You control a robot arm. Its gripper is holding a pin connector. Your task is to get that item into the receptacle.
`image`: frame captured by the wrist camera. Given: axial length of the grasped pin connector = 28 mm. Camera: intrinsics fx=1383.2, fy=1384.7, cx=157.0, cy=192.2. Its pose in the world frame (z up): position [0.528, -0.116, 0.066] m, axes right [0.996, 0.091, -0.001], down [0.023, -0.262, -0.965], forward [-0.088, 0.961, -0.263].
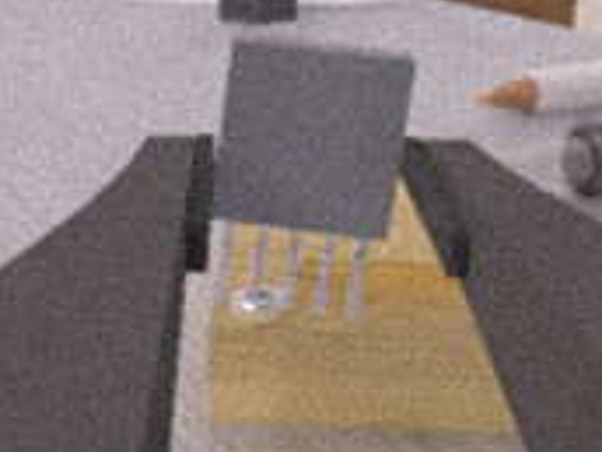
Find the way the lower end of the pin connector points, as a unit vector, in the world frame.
[-0.11, -0.01, -0.99]

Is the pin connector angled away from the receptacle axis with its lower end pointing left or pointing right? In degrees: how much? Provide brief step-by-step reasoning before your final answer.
Lower end at (285, 307)
20 mm back along its center line: (311, 125)
If it were straight, that would be at (289, 124)
The difference has a component of 22.2 px right
At about 9.79 px/mm, that's 22.2 / 9.79 = 2.3 mm
Its top leans asin(2.3 / 20) = 7° that way, so its lower end points left
Answer: left, 7°

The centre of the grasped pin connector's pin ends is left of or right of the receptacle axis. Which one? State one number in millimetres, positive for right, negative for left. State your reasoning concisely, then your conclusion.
Lower end at (285, 307), receptacle at (384, 253)
Gap along the axis ≈ 1.0 mm
Pushed straight in, it lands at (284, 316)
Its miss has a component of 97.4 px left
Scale that way ≈ 8.82 px/mm
Offset = 97.4 / 8.82 = 11.0 mm
Answer: -11.0

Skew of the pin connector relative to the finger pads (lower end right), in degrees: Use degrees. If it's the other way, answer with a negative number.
-7

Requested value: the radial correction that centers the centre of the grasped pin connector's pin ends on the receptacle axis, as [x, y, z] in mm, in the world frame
[12.1, 23.2, 0.0]

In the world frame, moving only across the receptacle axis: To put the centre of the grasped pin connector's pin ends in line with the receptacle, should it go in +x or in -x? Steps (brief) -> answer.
Move right ≈ 11.0 mm, along [1.00, -0.05, 0.00]
Move away from the camera ≈ 23.8 mm, along [0.05, 1.00, 0.00]
x: 11.0 × 1.0 + 23.8 × 0.05 = 12.2 mm
Answer: +x

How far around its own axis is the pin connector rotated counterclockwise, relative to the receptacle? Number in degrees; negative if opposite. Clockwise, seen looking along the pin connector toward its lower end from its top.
2

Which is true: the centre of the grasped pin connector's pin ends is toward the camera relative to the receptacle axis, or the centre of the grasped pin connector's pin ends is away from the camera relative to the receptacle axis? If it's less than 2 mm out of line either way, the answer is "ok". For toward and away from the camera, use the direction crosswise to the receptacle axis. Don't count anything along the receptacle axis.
toward

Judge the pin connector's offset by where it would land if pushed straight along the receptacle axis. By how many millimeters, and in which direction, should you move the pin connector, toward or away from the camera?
23.8 mm away from the camera

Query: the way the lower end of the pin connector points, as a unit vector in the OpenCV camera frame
[-0.11, 0.96, 0.26]

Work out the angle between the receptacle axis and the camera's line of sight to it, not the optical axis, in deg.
72°
